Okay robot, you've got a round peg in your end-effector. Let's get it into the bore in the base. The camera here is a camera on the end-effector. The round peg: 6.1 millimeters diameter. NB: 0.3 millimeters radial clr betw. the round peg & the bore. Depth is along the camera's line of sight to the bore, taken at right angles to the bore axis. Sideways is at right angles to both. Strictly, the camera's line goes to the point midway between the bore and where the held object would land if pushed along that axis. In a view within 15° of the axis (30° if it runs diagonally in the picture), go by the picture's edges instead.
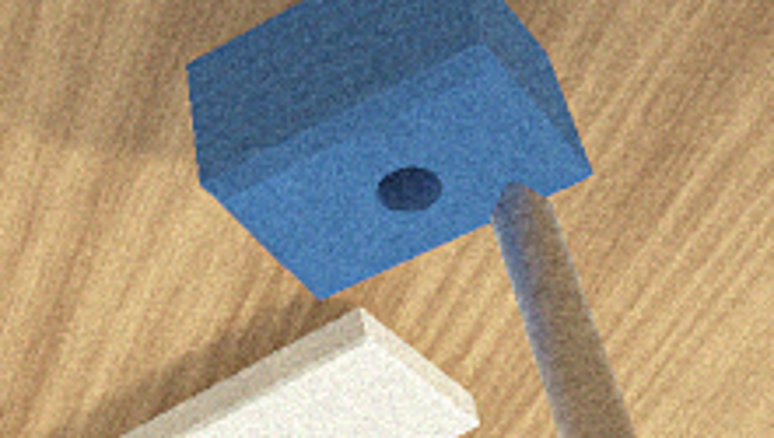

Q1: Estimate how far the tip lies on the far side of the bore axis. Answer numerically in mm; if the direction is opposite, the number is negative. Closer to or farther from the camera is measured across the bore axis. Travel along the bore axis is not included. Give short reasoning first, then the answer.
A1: Tip at (513, 188), bore at (409, 190)
Gap along the axis ≈ 6.0 mm
Pushed straight in, it lands at (499, 145)
Its miss has a component of 24.6 px closer to the camera
Scale that way ≈ 6.8 px/mm
Offset = 24.6 / 6.8 = 3.6 mm
=> -3.6
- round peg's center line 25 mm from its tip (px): (585, 402)
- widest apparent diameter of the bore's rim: 67 px
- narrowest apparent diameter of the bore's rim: 45 px
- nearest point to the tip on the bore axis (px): (420, 233)
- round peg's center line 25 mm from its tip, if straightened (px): (584, 405)
